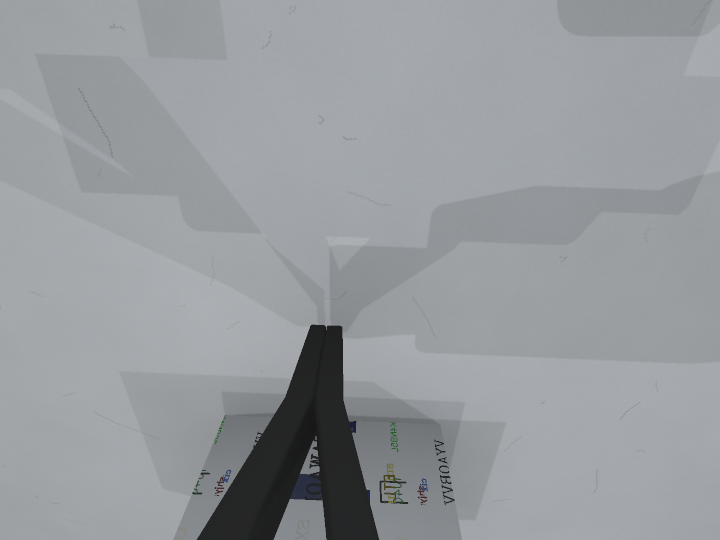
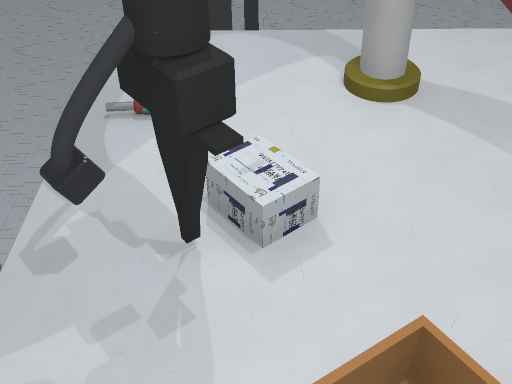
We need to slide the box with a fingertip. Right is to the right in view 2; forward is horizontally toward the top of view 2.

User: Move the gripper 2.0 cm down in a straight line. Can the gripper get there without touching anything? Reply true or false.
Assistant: false
